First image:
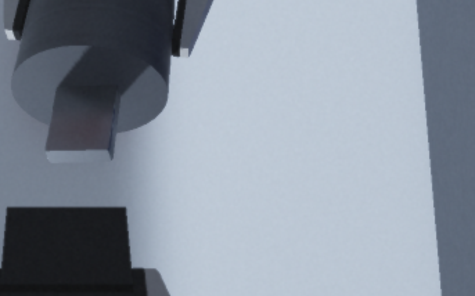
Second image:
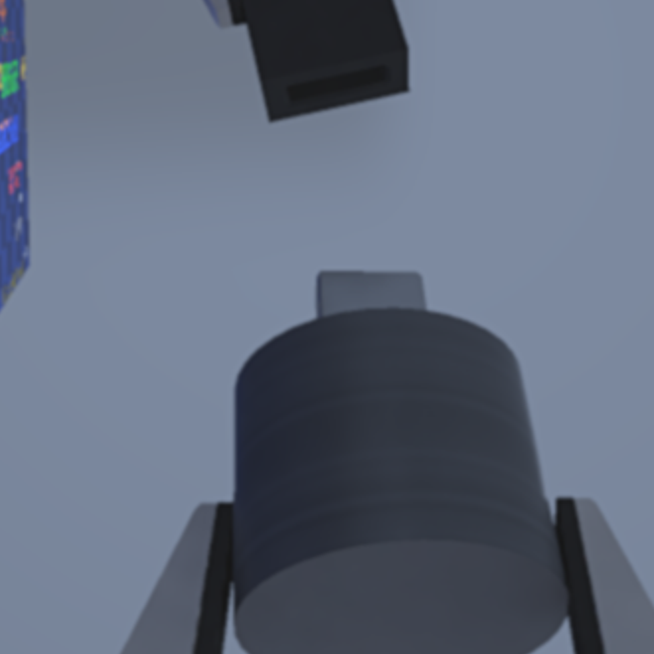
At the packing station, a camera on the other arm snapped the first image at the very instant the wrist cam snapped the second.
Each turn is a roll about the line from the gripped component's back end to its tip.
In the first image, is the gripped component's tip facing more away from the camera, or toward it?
Toward
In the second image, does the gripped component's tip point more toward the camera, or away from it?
Away
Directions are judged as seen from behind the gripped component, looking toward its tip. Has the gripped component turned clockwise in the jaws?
Yes
